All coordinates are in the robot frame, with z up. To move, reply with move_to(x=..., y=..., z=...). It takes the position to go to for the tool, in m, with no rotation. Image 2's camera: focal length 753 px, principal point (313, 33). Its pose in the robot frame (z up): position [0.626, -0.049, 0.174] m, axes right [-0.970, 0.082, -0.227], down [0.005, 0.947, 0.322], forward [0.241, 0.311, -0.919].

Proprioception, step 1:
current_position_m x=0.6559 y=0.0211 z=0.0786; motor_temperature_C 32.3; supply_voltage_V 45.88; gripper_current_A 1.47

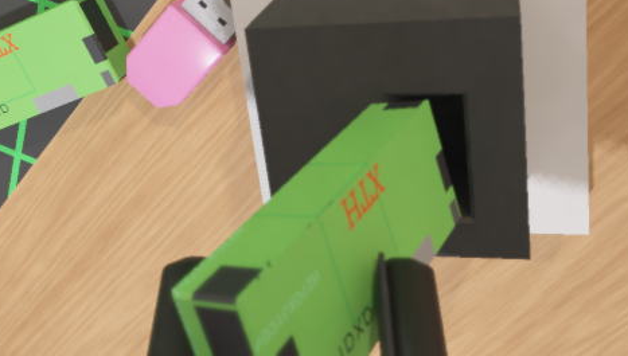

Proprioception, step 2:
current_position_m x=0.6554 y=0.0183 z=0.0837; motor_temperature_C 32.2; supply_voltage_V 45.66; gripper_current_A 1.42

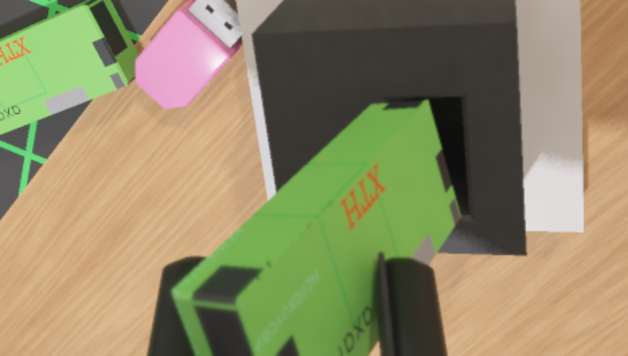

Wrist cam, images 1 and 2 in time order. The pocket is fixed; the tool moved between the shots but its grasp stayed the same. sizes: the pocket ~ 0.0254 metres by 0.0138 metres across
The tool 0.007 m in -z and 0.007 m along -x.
move_to(x=0.6484, y=0.0183, z=0.0767)
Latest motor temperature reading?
32.2 C
